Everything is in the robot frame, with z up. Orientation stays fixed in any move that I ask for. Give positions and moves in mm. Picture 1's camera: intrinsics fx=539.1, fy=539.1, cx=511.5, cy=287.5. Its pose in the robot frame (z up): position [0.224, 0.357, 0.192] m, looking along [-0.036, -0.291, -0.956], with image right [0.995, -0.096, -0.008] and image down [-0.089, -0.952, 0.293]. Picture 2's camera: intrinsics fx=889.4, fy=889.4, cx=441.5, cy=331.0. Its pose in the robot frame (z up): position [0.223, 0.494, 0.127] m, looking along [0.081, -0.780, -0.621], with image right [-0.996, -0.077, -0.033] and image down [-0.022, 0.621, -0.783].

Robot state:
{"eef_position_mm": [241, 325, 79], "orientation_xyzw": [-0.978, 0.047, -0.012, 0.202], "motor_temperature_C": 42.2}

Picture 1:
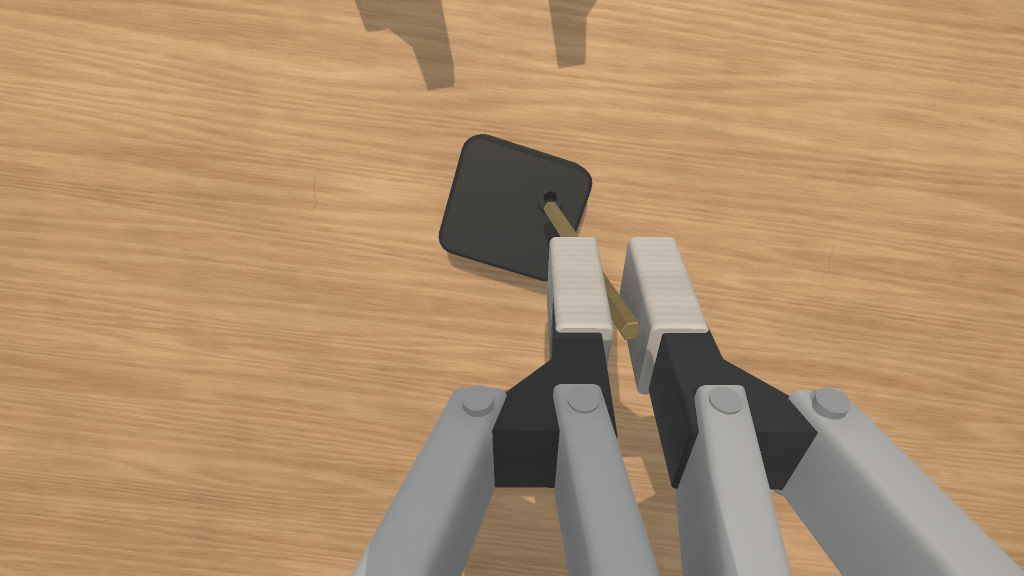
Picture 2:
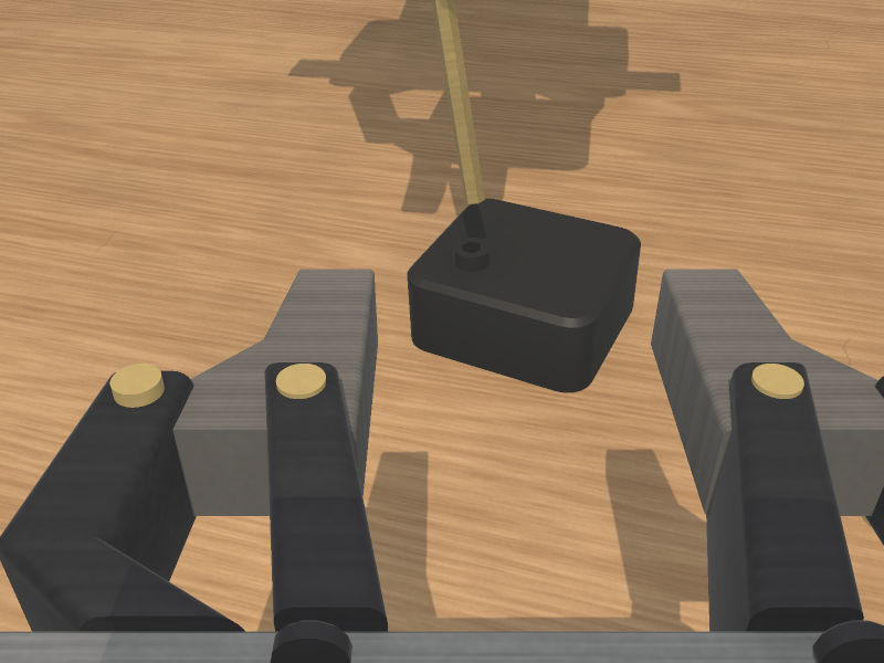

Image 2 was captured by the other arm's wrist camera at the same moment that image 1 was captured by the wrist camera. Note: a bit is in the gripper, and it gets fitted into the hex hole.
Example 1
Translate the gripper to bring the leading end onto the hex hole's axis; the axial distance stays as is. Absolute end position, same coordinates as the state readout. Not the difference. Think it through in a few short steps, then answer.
Now at [241, 325, 79]
Move by [1, 1, 0]
x: 241 + 1 = 242
y: 325 + 1 = 326
z: 79 + 0 = 79
Answer: [242, 326, 79]
